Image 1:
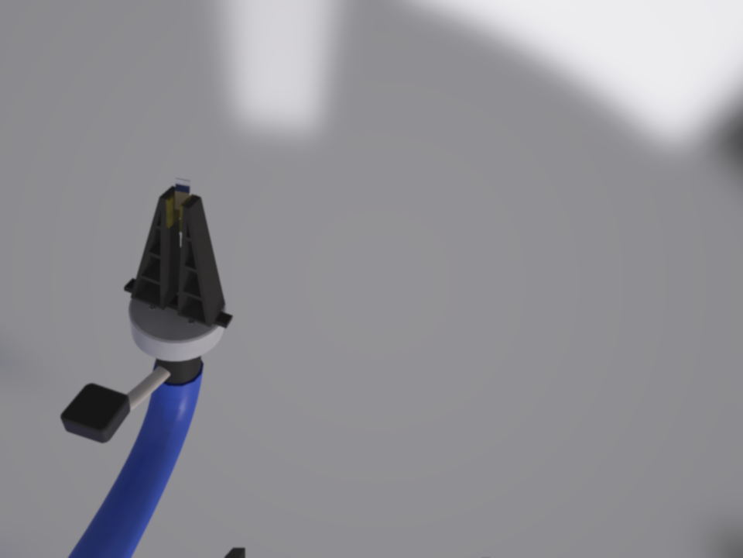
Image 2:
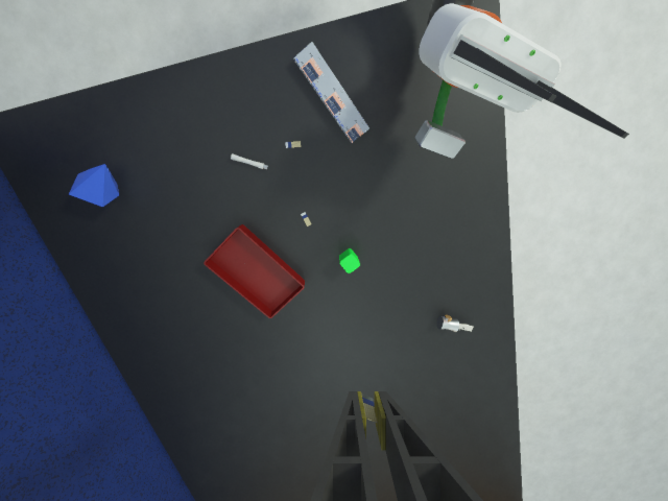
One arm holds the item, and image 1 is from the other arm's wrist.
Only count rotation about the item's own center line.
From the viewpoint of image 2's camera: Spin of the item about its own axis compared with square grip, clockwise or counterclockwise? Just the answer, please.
Clockwise

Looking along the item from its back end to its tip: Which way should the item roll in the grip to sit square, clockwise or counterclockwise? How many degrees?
21° counterclockwise
